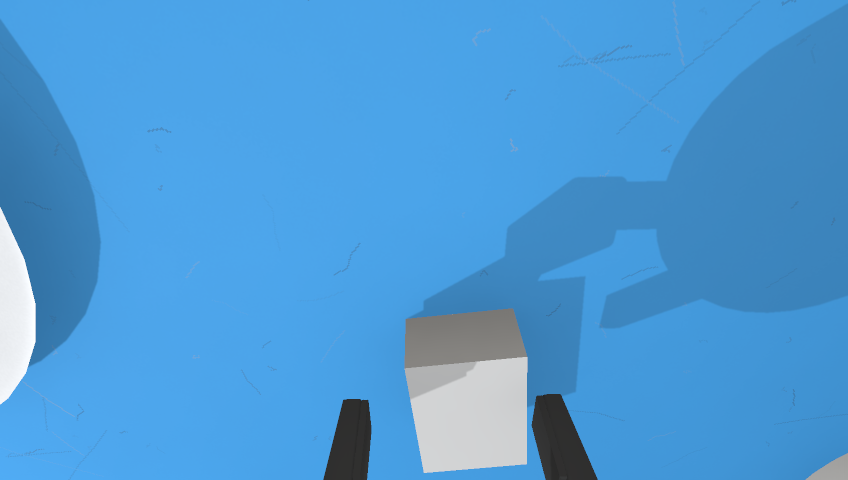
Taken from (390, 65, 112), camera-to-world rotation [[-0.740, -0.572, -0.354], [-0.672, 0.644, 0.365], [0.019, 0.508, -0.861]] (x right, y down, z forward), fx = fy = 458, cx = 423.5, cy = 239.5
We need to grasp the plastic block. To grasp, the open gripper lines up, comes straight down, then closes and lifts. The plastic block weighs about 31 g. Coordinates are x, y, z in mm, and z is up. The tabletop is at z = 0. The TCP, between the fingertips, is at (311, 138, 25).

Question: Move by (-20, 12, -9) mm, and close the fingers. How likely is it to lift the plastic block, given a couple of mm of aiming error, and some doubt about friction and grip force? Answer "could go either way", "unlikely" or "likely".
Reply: likely

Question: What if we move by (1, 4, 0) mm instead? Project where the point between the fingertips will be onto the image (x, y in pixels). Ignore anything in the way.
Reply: (440, 417)

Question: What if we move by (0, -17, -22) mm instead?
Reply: (484, 324)

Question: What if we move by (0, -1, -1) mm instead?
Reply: (454, 407)
